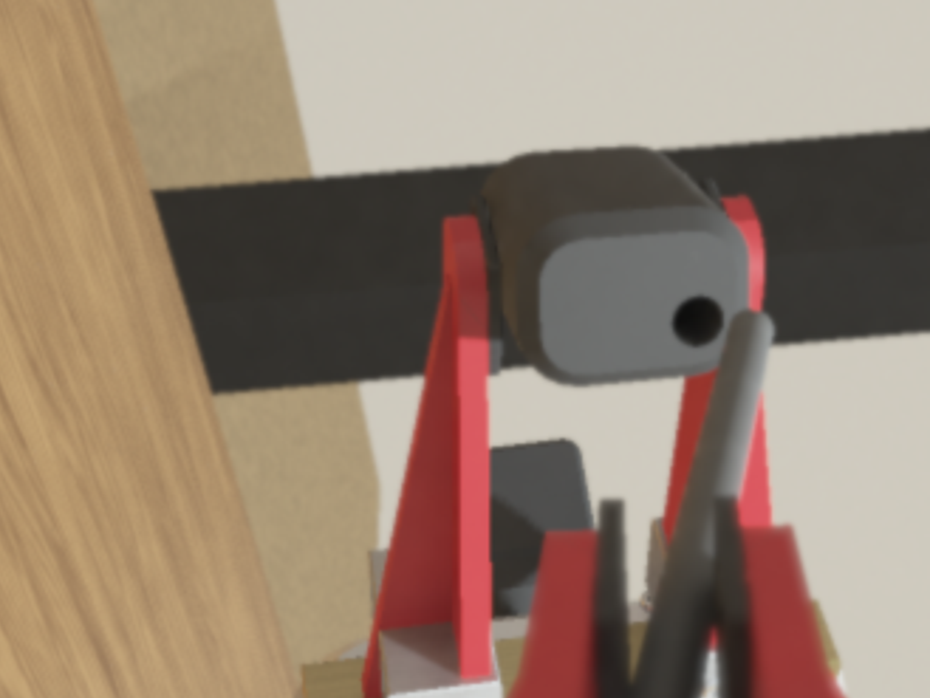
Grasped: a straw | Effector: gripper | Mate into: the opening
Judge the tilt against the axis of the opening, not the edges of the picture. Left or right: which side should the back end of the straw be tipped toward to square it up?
Right

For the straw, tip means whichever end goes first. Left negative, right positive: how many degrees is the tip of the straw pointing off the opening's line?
21°

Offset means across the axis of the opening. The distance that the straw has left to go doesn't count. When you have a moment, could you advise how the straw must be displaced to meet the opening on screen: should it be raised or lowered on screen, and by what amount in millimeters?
Lowered, 6.6 mm

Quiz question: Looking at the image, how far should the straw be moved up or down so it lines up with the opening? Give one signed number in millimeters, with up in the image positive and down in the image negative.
-6.6 mm

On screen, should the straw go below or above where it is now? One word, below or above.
below
